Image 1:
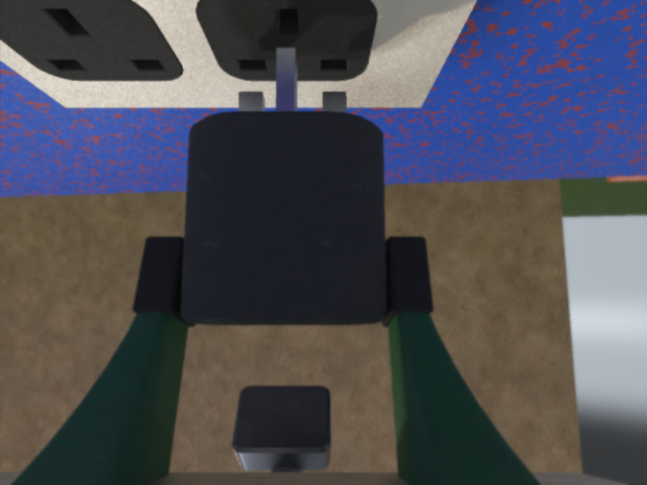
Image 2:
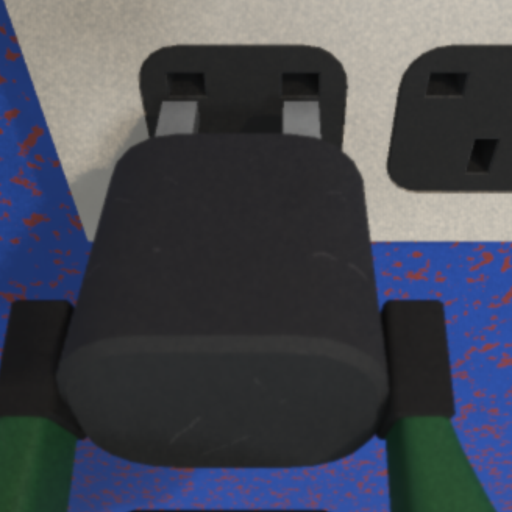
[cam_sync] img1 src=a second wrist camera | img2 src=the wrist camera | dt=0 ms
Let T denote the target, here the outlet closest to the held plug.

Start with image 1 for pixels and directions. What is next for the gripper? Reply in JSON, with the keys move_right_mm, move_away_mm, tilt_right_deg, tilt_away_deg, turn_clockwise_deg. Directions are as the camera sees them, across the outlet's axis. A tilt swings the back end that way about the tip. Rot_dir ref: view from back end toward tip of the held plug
{"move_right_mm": 0.0, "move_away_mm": 0.0, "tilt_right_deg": 0, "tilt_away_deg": 0, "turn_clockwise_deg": 0}
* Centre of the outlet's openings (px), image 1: [290, 43]
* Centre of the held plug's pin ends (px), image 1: [290, 74]
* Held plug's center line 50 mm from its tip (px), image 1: [287, 280]
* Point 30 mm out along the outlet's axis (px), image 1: [289, 160]
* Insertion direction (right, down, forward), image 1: [0.00, -0.99, 0.13]
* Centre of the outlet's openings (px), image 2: [245, 127]
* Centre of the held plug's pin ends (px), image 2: [243, 152]
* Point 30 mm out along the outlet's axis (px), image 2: [238, 229]
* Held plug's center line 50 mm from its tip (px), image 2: [229, 364]
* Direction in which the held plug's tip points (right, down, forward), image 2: [0.00, -0.78, 0.63]
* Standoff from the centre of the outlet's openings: 8.2 mm
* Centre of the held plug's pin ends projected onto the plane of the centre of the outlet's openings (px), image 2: [245, 127]
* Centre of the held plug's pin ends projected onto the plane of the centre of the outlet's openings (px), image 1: [290, 43]
